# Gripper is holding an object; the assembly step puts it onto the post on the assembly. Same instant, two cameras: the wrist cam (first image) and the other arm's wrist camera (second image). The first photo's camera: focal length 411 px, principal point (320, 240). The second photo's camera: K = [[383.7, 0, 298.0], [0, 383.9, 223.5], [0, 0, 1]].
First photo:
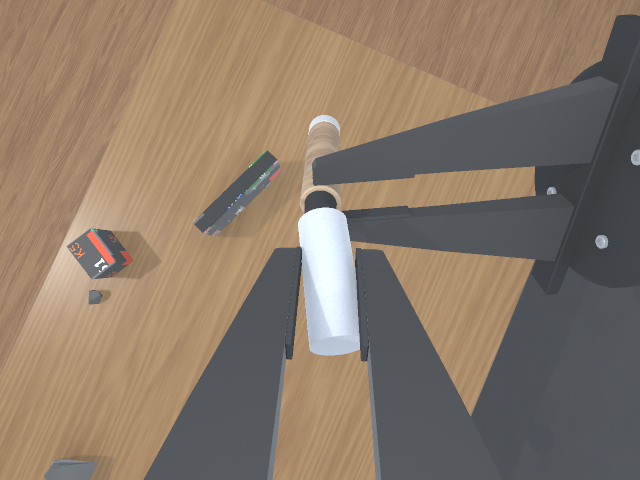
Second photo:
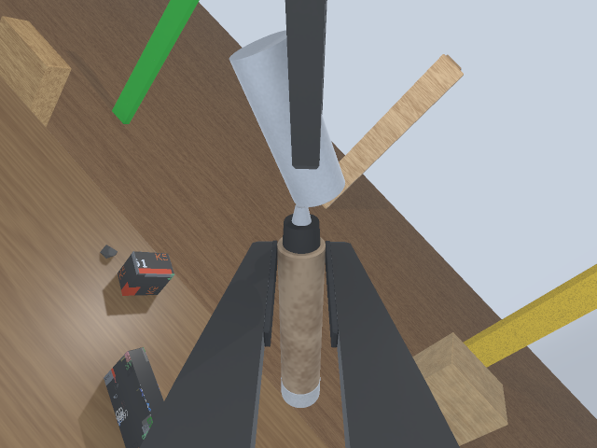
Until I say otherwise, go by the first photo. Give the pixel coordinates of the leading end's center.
(322, 221)
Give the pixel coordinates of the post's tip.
(319, 224)
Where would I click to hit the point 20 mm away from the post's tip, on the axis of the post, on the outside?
(317, 261)
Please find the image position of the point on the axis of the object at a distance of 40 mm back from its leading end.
(337, 339)
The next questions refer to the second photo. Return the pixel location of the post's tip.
(301, 205)
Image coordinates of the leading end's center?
(319, 190)
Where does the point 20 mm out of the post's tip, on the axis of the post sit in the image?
(302, 140)
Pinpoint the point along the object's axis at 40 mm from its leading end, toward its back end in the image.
(263, 52)
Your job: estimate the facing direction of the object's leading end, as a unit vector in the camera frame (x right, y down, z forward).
[0.35, 0.75, 0.56]
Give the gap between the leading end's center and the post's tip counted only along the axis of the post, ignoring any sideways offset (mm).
6 mm
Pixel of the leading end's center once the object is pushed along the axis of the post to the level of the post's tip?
(318, 207)
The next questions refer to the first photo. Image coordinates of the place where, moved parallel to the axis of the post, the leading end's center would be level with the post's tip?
(322, 212)
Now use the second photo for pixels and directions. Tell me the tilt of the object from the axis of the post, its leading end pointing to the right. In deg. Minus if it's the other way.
20
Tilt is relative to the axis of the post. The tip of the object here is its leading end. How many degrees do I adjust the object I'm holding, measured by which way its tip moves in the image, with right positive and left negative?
-20°
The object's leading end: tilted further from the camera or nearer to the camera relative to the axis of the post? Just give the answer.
further
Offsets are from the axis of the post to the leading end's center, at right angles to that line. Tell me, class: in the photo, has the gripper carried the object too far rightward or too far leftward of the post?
It has carried it too far rightward.
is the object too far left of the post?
no
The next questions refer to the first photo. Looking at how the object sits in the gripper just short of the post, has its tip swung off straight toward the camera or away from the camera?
Its tip has swung 20° toward the camera.
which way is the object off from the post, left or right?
right
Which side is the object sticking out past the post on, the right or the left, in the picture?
right
